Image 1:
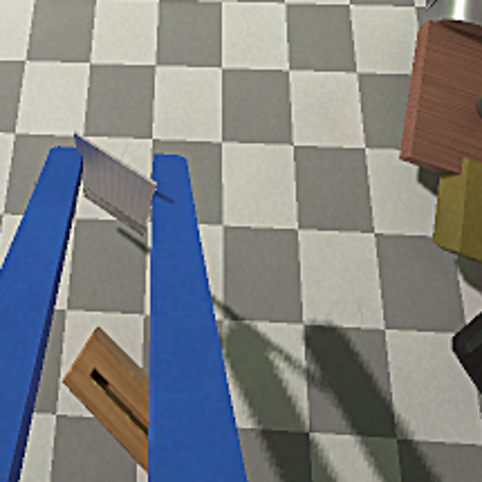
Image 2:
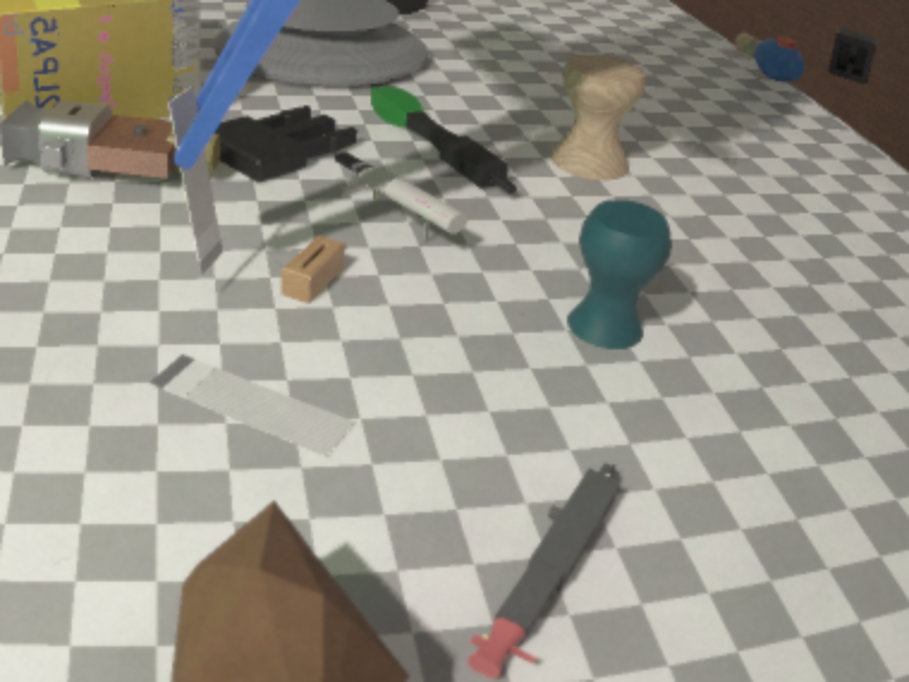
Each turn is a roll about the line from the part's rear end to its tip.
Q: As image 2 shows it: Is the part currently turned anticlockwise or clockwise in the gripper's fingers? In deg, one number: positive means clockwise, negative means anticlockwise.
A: 26
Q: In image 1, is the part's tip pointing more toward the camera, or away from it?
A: Away
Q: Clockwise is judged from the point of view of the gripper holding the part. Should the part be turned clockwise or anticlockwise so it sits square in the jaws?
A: Anticlockwise
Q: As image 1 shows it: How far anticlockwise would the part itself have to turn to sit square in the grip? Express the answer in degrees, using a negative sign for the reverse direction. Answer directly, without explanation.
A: 26
